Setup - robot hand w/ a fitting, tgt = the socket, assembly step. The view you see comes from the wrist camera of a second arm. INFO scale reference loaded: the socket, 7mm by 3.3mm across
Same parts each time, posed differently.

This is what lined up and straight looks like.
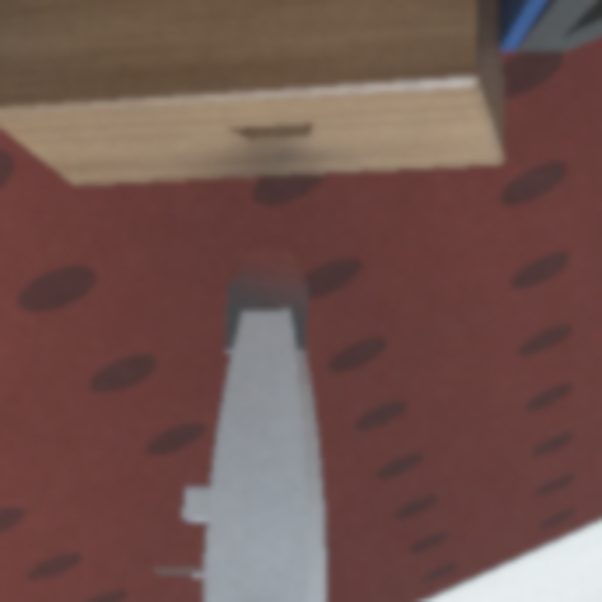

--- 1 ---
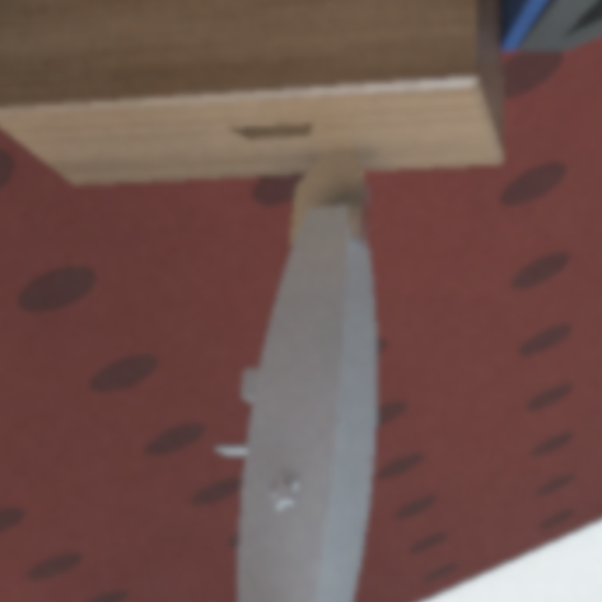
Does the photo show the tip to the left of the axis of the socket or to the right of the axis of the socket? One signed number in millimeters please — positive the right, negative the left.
5.5

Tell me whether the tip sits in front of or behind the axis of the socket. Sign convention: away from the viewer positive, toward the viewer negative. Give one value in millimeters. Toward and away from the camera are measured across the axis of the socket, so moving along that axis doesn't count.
5.3
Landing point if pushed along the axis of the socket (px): x=341, y=151

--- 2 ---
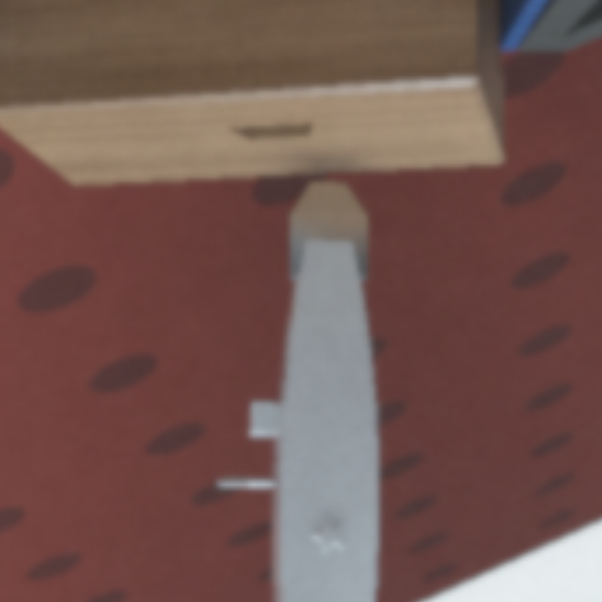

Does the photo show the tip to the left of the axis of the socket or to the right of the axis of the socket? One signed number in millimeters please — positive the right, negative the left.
4.4

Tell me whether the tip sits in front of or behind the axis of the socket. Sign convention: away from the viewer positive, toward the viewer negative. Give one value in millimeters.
6.8
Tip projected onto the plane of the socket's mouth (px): x=327, y=156

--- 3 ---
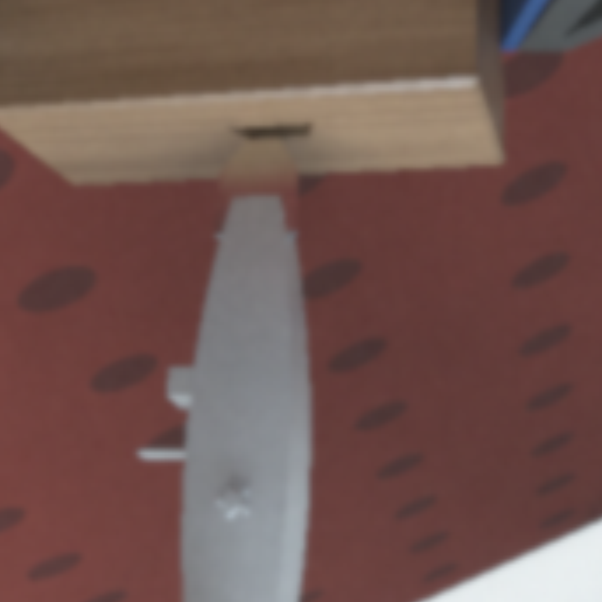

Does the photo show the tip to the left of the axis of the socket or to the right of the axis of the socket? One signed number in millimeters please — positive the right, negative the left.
-0.7

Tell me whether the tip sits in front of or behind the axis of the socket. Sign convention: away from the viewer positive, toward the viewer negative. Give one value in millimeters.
-1.4
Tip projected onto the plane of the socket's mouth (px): x=264, y=126

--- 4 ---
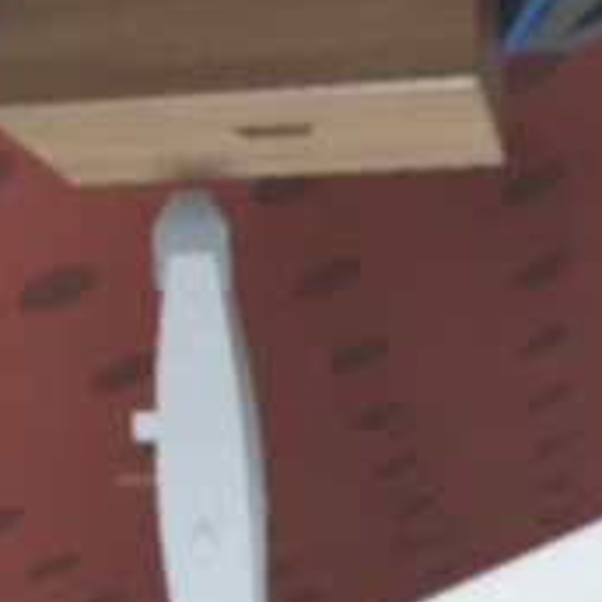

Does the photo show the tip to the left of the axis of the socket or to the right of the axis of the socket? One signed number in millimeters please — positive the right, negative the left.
-6.7

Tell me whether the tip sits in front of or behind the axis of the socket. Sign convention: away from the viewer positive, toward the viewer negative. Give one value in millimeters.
8.7
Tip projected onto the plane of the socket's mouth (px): x=192, y=160

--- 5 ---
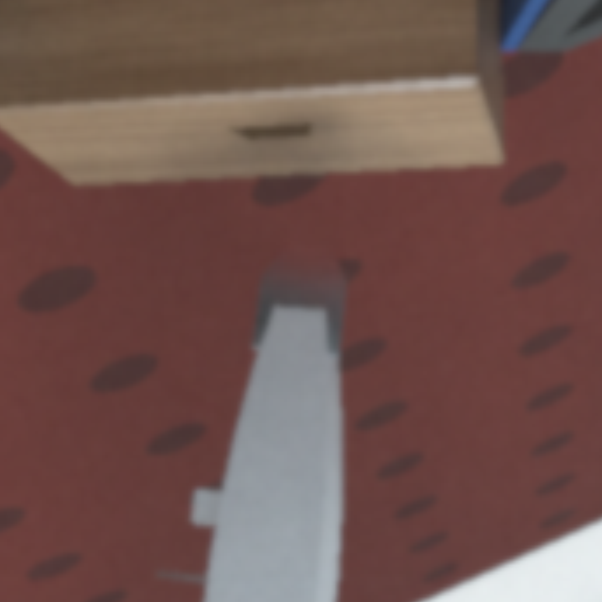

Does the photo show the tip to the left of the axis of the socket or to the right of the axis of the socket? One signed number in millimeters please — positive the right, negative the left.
3.1

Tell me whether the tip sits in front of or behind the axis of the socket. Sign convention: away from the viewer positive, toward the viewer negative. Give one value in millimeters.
-8.6
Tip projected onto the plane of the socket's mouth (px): x=314, y=97

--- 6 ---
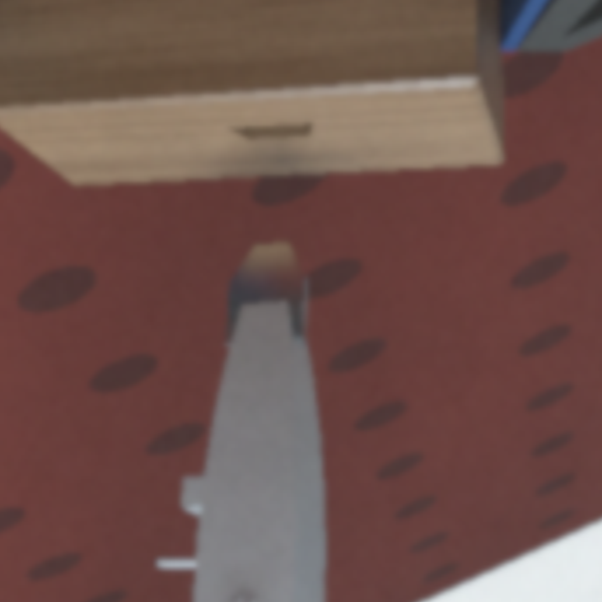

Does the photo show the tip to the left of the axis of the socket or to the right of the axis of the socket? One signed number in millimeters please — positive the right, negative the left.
0.2

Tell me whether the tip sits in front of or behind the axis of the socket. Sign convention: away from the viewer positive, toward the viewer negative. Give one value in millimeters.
1.8
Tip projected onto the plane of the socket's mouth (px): x=276, y=138

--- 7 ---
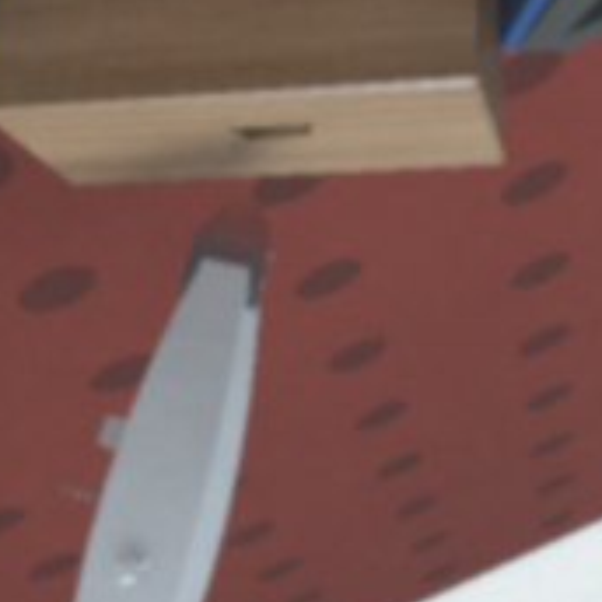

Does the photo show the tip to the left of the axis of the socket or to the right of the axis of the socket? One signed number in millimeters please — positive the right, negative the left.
-1.8

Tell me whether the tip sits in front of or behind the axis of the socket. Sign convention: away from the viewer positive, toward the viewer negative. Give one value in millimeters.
-1.1
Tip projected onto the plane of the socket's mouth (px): x=251, y=127
